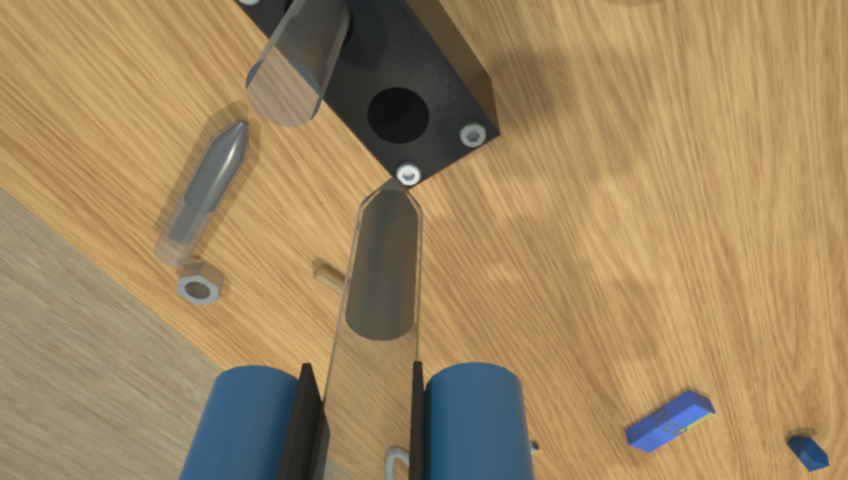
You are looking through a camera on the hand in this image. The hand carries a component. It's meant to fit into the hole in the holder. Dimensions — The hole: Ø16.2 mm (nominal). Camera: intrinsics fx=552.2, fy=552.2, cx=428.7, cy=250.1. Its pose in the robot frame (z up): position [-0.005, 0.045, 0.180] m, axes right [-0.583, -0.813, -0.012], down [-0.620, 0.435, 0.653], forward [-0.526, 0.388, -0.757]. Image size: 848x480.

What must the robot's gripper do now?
It's lined up and straight, so push it straight in.
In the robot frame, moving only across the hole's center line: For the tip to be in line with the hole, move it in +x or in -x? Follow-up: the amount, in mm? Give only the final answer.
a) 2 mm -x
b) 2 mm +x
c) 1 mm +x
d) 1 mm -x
c
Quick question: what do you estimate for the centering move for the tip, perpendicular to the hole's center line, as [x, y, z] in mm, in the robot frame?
[0.8, 0.4, 0.0]
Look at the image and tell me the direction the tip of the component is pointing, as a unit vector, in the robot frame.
[-0.01, 0.00, -1.00]
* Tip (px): [394, 183]
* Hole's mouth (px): [398, 116]
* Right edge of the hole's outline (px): [429, 120]
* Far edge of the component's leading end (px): [393, 190]
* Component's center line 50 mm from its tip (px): [373, 369]
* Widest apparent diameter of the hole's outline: 62 px
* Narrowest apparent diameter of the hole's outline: 56 px
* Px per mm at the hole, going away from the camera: 3.5
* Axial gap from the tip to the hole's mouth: 31 mm
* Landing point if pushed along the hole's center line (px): [401, 117]
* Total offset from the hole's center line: 1 mm
